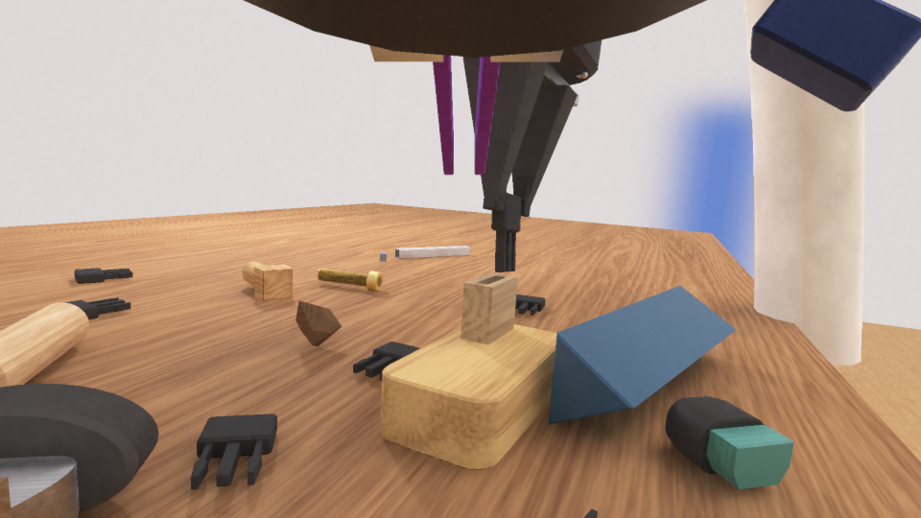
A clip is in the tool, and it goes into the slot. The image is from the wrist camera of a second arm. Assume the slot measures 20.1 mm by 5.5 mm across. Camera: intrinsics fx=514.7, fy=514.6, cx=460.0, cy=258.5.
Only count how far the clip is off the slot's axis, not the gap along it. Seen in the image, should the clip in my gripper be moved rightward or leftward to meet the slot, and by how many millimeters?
Leftward, 6 mm
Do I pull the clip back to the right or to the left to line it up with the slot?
left
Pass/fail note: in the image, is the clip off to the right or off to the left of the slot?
Off to the right
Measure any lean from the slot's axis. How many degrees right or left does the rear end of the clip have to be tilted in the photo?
3° right.
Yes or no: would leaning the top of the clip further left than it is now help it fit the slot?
no
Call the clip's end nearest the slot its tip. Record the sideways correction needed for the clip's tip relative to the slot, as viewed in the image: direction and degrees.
Left, 3°
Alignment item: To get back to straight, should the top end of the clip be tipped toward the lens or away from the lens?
The top end should be tipped 8° toward the lens.
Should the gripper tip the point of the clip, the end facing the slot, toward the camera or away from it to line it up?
Away from it
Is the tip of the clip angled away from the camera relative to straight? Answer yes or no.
no
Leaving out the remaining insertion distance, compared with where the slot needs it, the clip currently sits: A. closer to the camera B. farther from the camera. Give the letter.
B
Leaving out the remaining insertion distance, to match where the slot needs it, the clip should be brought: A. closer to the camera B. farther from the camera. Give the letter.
A
